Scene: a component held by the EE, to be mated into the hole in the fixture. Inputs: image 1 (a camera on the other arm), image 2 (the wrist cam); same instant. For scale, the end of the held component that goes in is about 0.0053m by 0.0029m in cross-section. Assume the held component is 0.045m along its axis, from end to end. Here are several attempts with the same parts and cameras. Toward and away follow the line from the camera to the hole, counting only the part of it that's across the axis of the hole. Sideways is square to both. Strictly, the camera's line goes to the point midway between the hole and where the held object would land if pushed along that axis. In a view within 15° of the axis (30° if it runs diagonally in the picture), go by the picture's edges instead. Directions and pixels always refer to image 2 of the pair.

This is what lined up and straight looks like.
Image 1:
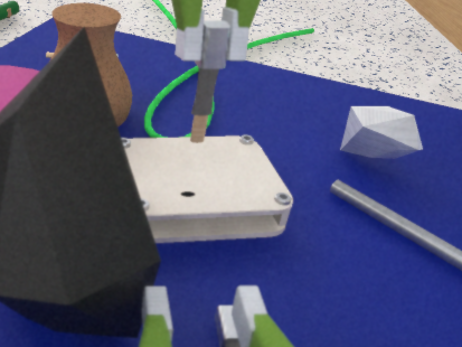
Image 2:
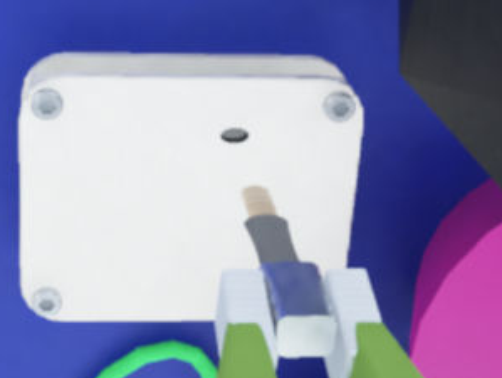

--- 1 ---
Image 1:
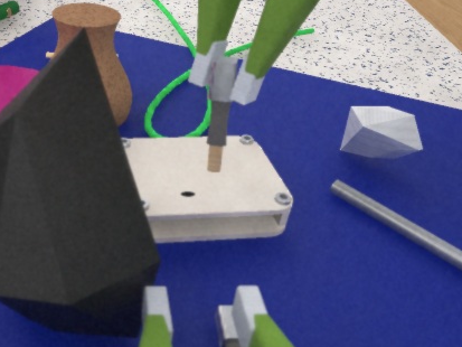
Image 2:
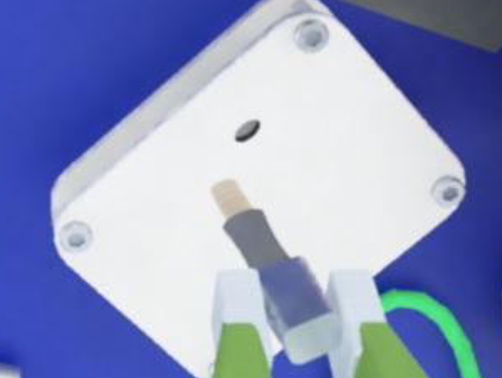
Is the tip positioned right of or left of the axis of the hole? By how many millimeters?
Left, 8.4 mm
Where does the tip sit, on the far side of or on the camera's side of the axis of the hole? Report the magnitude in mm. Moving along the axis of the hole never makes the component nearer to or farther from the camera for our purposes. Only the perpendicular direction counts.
Far side, 1.8 mm
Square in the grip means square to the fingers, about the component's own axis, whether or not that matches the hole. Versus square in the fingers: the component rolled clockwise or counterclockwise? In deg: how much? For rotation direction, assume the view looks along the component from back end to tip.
Counterclockwise, 20°
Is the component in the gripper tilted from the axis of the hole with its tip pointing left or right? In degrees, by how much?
Left, 4°
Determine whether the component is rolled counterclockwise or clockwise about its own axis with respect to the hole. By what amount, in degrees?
Clockwise, 23°
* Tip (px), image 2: [223, 186]
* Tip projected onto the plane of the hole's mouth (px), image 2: [210, 158]
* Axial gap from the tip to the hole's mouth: 11.5 mm

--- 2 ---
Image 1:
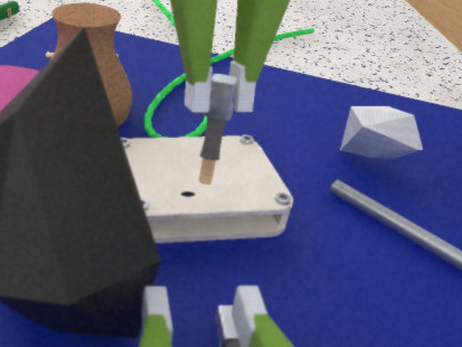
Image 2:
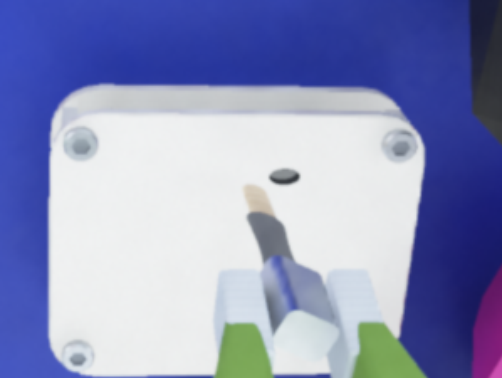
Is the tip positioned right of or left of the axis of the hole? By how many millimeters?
Left, 6.0 mm
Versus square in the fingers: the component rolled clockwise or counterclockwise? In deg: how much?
Clockwise, 26°
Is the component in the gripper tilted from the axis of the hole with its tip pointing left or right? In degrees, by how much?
0°
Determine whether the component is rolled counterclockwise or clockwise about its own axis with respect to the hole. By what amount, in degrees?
Clockwise, 26°
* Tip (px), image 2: [254, 192]
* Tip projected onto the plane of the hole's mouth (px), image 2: [250, 179]
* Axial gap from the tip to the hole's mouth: 5.2 mm

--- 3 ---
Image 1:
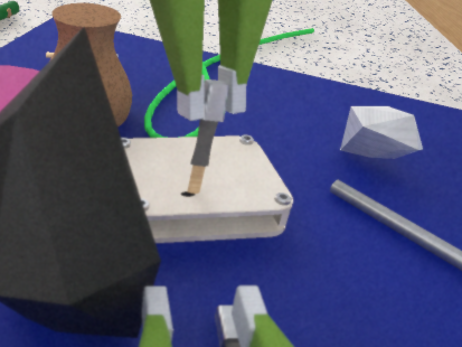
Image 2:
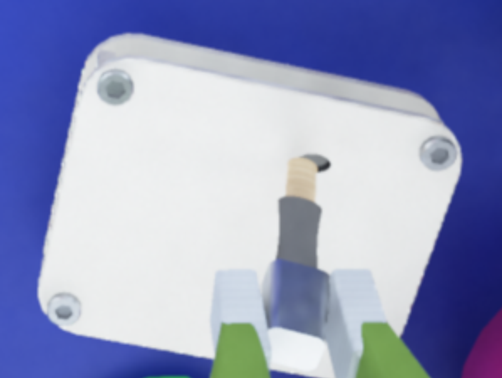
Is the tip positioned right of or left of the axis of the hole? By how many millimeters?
Left, 2.1 mm
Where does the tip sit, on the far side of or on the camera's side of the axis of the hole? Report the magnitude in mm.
Camera's side, 0.9 mm
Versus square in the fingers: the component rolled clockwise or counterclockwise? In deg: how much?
Clockwise, 9°
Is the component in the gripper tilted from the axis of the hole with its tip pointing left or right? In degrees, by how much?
Right, 14°
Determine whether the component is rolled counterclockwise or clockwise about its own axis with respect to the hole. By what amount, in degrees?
0°
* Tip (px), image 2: [302, 164]
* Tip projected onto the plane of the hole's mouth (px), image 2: [301, 163]
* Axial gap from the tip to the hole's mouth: 0.6 mm
